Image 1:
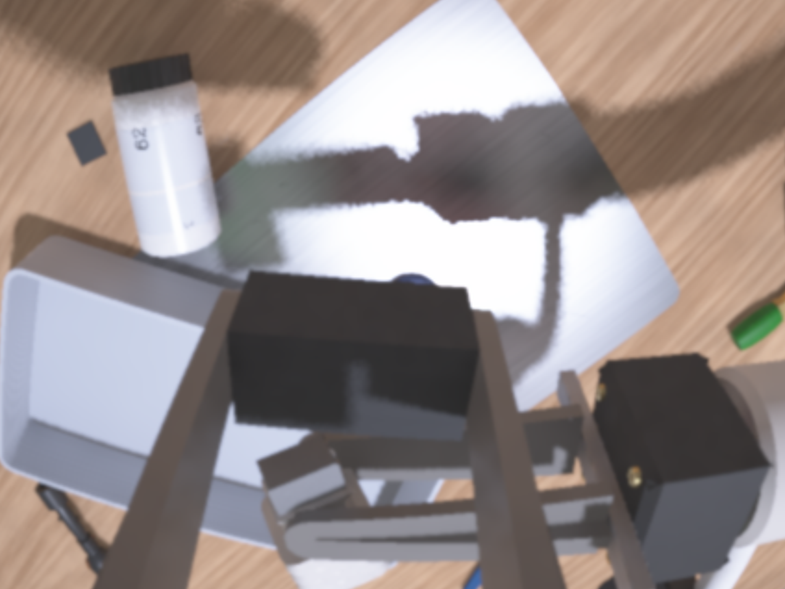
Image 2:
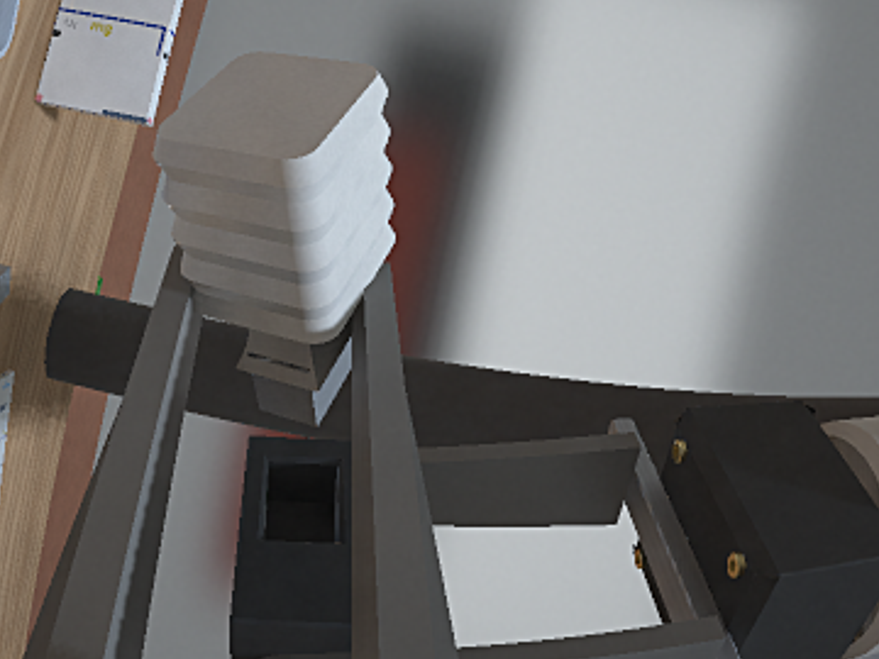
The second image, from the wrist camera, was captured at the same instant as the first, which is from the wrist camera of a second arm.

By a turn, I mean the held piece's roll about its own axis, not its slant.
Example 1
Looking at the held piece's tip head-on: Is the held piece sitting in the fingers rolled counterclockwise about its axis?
yes
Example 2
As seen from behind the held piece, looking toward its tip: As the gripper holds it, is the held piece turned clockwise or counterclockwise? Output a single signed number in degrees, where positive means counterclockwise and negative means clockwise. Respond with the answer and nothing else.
-23
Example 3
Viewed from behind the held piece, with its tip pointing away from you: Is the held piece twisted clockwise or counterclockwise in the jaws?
clockwise
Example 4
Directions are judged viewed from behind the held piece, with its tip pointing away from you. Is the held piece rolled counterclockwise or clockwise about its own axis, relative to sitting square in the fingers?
clockwise
